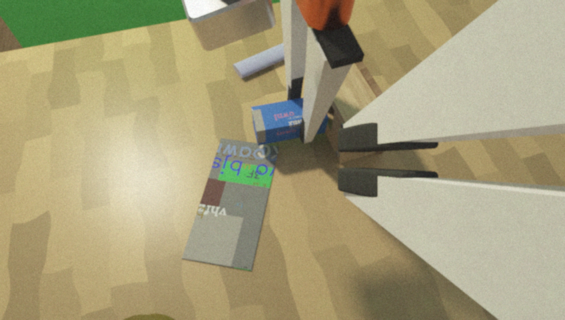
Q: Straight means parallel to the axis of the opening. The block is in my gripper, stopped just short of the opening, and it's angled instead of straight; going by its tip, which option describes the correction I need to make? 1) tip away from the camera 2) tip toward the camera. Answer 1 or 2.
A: 1
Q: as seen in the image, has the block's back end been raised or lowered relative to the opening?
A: it's been raised.
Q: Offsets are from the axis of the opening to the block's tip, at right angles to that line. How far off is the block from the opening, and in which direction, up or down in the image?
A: 2.8 mm down
